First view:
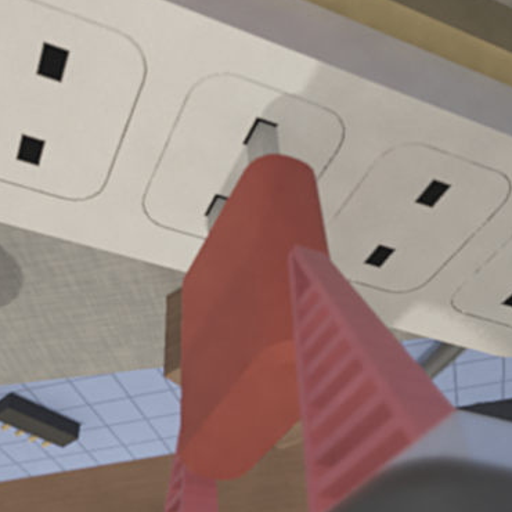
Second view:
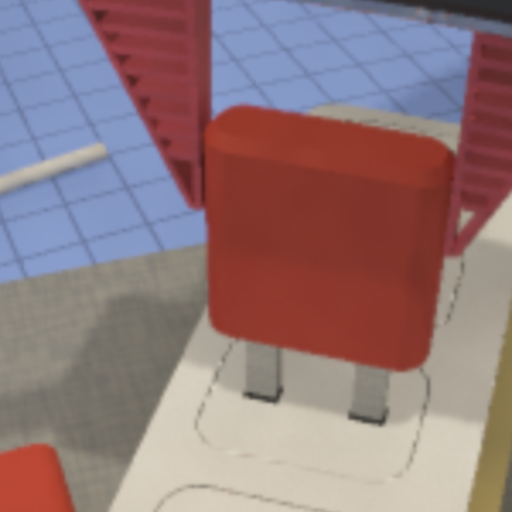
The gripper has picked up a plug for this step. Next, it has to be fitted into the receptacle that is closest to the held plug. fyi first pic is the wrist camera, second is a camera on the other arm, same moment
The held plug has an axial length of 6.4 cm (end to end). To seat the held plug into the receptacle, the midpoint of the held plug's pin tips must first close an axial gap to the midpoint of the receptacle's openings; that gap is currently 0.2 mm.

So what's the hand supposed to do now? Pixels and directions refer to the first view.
It's lined up and straight, so guide it straight in.
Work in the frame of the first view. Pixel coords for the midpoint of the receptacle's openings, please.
(238, 172)
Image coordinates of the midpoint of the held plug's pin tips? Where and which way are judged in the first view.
(239, 173)
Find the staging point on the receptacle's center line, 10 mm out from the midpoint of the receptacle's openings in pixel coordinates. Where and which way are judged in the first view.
(240, 202)
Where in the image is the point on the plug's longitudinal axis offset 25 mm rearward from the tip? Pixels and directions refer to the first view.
(245, 254)
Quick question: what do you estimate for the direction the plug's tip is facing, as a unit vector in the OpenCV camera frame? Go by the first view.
[-0.01, -0.77, 0.64]
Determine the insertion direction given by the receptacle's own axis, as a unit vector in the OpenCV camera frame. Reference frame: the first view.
[-0.01, -0.76, 0.65]
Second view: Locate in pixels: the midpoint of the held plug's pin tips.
(315, 401)
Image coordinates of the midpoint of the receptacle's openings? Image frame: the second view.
(315, 402)
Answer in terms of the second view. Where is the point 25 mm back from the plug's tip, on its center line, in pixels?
(320, 309)
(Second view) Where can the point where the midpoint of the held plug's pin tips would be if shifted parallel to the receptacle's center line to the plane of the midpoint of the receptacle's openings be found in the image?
(315, 401)
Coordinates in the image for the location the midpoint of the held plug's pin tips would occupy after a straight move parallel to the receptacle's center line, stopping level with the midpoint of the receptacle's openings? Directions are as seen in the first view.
(239, 173)
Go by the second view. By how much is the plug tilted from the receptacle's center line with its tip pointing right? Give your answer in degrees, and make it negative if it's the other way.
-0.3
